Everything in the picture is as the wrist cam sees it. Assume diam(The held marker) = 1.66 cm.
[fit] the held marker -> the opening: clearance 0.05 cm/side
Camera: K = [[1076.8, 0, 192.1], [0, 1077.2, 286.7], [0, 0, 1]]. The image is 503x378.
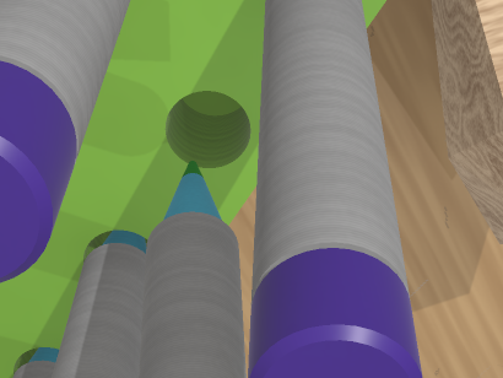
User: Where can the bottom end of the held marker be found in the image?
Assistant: [192, 164]
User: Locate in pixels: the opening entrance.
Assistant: [207, 130]
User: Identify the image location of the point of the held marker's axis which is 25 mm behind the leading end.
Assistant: [192, 236]
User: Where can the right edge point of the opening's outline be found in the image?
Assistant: [250, 136]
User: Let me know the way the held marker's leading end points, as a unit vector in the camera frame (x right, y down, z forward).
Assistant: [0.00, -0.61, 0.79]
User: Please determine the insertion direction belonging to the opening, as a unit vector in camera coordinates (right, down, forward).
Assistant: [0.07, -0.57, 0.82]
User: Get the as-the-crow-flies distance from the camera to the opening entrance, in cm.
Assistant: 22.4 cm
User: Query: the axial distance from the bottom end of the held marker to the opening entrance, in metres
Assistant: 0.0095
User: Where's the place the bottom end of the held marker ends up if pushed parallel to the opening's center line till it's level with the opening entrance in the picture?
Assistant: [195, 142]
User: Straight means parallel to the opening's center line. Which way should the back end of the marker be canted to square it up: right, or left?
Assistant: It should be canted left.
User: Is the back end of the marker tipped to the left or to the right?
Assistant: right
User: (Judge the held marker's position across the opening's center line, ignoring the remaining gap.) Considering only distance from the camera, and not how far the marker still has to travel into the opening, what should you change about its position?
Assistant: Move it closer to the camera
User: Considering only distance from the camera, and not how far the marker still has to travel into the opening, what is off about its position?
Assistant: It is too far from the camera
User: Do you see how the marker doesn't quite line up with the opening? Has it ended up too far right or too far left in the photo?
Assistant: It's ended up too far left.
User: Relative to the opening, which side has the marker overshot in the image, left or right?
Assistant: Left
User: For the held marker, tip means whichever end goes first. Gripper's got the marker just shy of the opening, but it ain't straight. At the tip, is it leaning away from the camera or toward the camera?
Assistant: Toward
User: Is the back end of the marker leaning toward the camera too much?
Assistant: No
